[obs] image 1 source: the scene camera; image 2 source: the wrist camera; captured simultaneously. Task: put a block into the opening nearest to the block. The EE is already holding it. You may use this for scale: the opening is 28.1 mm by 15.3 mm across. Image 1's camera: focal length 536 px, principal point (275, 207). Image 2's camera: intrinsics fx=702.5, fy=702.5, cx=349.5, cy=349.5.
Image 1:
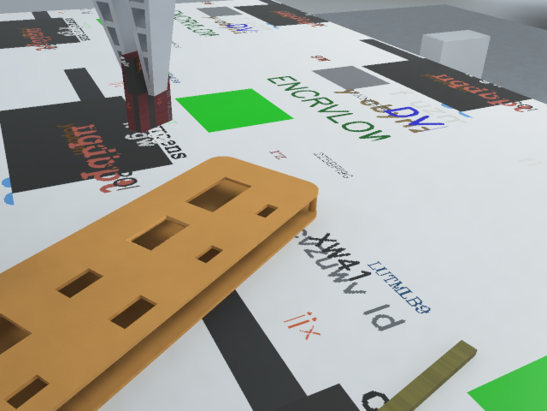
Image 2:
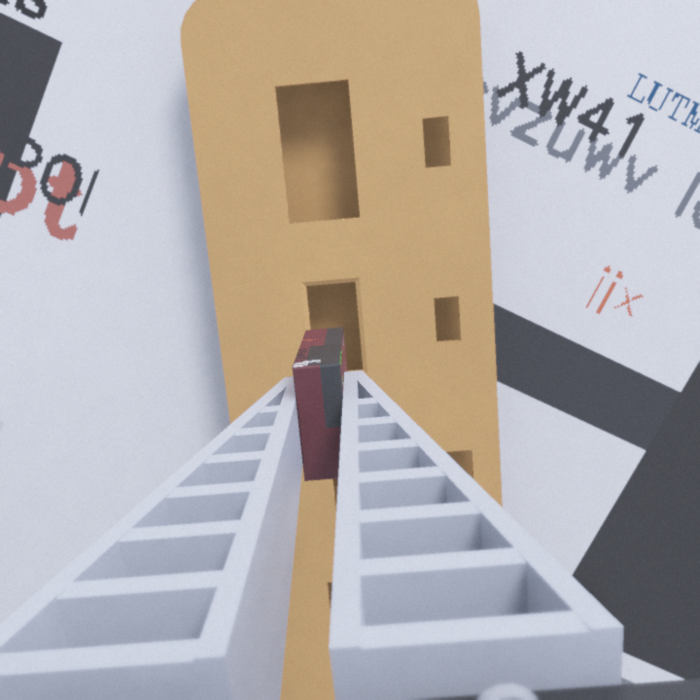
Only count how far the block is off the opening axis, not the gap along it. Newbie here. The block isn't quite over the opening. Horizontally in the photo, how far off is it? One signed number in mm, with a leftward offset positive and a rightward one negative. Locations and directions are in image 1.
-1.4 mm

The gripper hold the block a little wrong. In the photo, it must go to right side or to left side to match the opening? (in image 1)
Left side

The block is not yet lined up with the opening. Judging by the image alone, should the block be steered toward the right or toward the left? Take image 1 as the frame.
Toward the left
